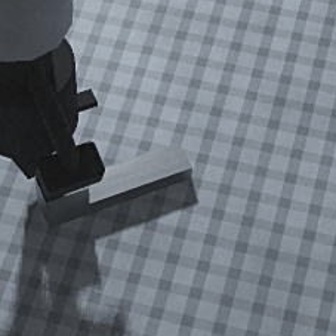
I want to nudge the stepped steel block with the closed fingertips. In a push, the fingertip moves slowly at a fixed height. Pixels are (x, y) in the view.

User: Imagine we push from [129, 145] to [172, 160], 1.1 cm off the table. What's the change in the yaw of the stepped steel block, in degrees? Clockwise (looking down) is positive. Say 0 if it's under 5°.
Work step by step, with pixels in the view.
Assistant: In the view, it goes mostly right.
The center of mass is at [99, 186].
The push's line passes above the center of mass.
Pushing right, above the center of mass, turns it clockwise.
Answer: 12
